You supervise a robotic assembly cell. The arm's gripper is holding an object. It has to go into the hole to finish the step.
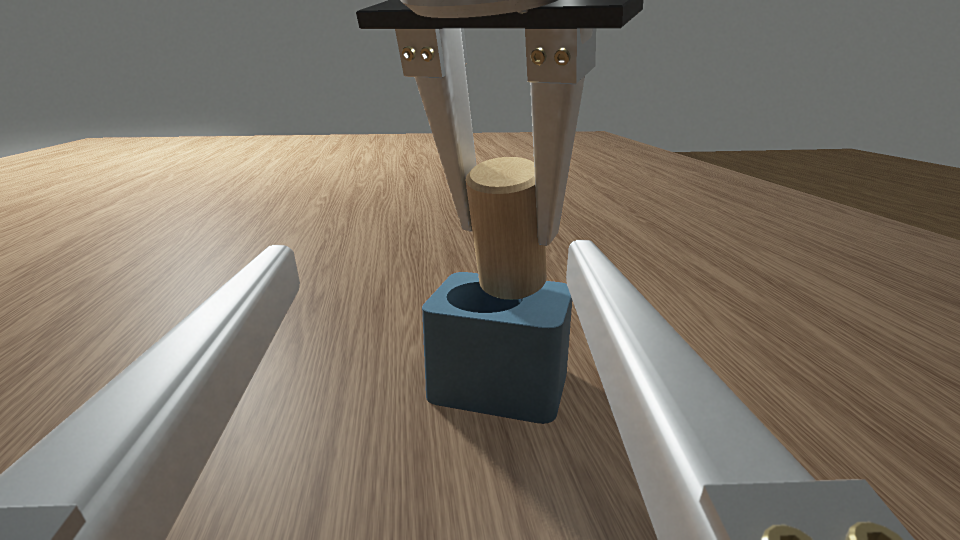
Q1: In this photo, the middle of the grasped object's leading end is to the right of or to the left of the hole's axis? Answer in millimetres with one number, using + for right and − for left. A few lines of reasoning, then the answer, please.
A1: Tip at [513, 281], hole at [484, 296]
Gap along the axis ≈ 3.8 mm
Pushed straight in, it lands at [512, 288]
Its miss has a component of 27.9 px right
Scale that way ≈ 2.17 px/mm
Offset = 27.9 / 2.17 = 12.9 mm
Answer: +12.9
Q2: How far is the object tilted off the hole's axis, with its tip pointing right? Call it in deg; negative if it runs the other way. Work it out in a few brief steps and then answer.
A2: Tip at [513, 281]
50 mm back along its center line: [504, 184]
If it were straight, that would be at [516, 173]
The difference has a component of 11.7 px left
At about 2.39 px/mm, that's 11.7 / 2.39 = 4.9 mm
Its tail end leans asin(4.9 / 50) = 6° that way, so its tip points right
Answer: +6
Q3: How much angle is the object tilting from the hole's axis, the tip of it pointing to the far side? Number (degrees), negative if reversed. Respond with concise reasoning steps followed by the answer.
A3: If it were straight, the object would be seen about 67° from end-on
It's seen about 53° from end-on
Its tail end leans 67 - 53 = 14° to the near side, so its tip points to the far side
Answer: +14
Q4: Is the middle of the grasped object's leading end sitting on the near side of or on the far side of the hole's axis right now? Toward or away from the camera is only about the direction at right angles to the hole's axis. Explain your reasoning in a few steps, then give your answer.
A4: Tip at [513, 281], hole at [484, 296]
Gap along the axis ≈ 3.8 mm
Pushed straight in, it lands at [512, 288]
Its miss has a component of 8.0 px to the far side
Scale that way ≈ 0.88 px/mm
Offset = 8.0 / 0.88 = 9.1 mm
Answer: Far side
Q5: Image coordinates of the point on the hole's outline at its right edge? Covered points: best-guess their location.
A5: [522, 296]
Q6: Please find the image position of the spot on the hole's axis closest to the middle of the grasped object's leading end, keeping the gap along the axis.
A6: [484, 288]
